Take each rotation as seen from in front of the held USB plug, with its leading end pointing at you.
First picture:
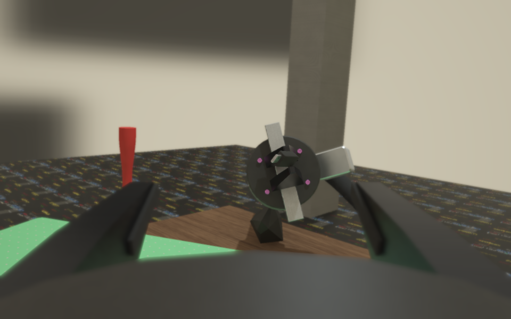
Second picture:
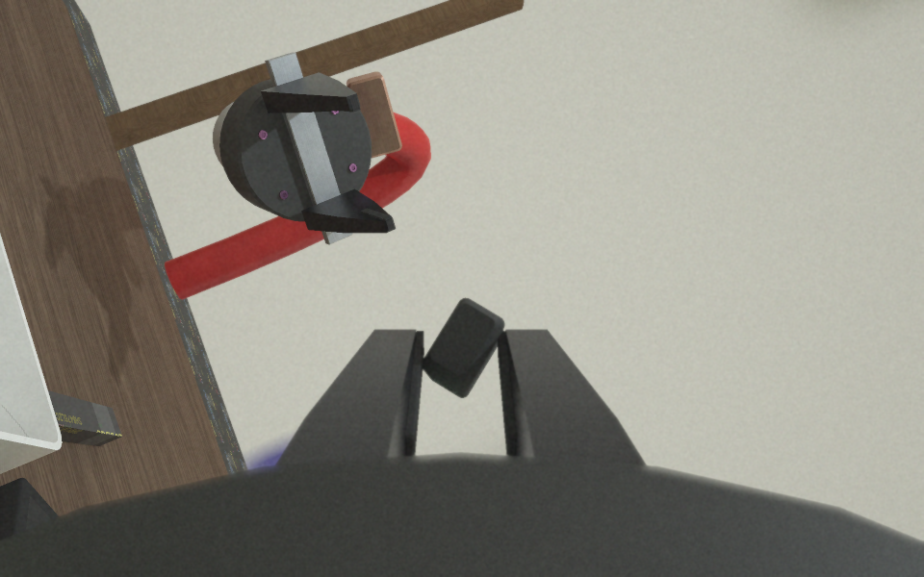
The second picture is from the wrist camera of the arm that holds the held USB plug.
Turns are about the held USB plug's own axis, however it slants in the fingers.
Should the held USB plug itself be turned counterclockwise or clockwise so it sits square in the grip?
clockwise
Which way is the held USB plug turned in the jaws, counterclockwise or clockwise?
counterclockwise
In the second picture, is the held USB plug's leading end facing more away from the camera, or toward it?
away
